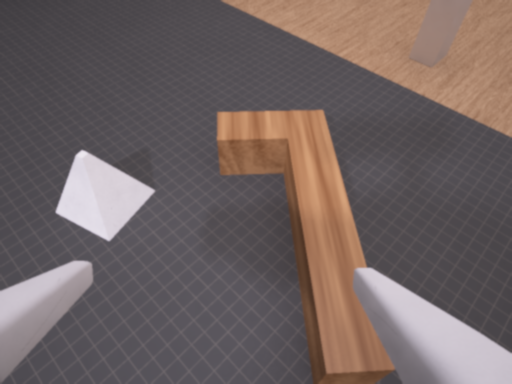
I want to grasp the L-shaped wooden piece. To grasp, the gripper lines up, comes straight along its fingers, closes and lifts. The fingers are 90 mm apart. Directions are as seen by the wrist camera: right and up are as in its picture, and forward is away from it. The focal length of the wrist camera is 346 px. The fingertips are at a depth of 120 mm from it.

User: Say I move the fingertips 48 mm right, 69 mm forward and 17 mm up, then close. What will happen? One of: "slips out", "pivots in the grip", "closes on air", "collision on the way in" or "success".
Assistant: success

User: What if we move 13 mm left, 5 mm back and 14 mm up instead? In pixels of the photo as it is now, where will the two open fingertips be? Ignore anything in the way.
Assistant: (46, 235) and (318, 241)

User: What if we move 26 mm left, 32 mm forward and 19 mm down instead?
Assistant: (67, 298) and (273, 302)

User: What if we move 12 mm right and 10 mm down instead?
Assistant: (127, 300) and (388, 306)

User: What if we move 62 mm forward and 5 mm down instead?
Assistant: (148, 254) and (320, 259)
